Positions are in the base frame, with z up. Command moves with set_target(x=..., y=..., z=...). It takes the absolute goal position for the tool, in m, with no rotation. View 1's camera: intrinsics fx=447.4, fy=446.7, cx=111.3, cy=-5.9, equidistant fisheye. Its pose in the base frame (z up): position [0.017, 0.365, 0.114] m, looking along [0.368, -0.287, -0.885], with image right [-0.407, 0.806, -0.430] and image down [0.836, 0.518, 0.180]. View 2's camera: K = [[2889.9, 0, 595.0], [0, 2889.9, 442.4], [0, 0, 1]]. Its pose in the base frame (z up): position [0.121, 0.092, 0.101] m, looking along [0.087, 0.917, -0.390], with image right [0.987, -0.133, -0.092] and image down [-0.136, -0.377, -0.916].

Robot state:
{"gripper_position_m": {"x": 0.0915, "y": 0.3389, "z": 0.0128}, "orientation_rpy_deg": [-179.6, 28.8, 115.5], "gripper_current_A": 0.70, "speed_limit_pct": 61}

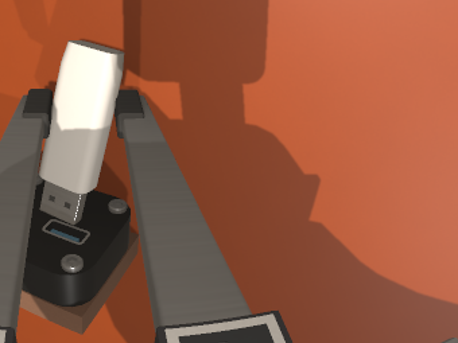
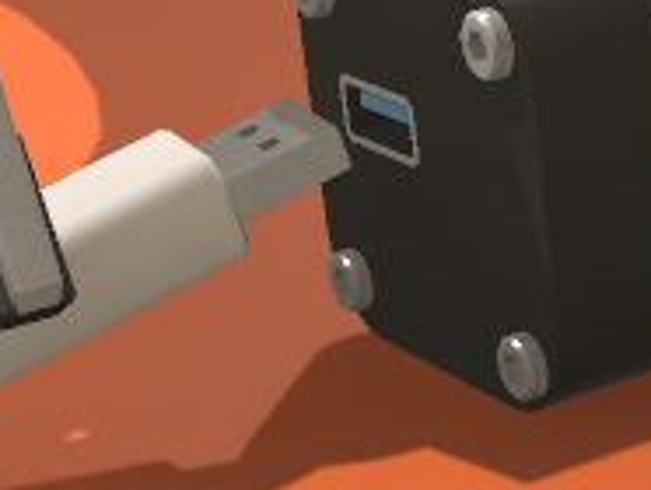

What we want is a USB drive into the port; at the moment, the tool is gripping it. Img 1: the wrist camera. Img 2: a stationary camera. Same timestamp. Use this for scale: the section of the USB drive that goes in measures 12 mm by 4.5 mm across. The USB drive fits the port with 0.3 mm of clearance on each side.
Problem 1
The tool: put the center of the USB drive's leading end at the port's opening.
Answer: set_target(x=0.0971, y=0.3431, z=0.0120)
